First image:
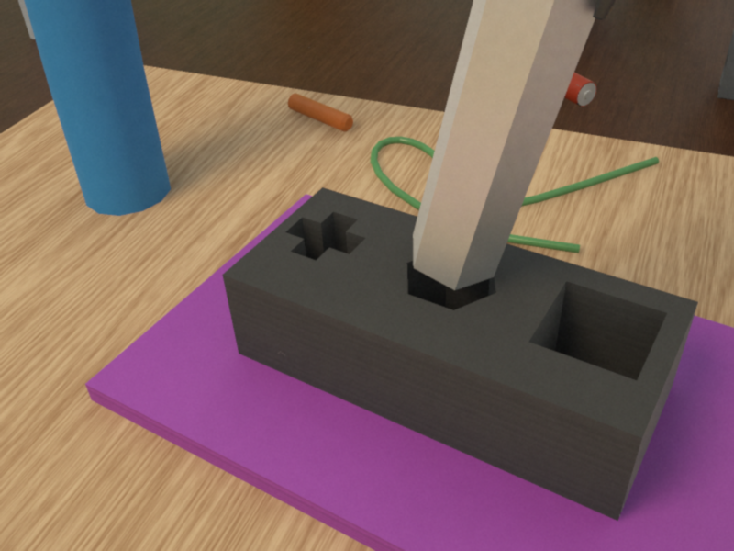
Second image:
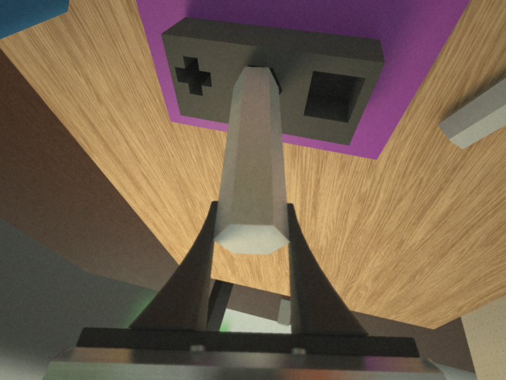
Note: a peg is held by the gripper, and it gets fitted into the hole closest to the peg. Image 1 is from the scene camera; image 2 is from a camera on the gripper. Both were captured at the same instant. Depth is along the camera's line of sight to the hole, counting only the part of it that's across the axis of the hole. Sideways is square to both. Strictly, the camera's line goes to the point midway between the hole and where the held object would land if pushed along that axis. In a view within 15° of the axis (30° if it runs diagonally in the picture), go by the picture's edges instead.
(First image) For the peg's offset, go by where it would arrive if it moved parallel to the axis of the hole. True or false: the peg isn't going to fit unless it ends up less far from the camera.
True
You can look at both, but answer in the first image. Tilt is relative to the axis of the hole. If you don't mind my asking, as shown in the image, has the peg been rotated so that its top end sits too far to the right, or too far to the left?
Its top end sits 11° too far to the right.
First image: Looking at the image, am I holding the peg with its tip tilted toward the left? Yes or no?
Yes
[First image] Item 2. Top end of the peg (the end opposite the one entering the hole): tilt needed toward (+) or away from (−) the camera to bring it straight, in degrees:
-8°
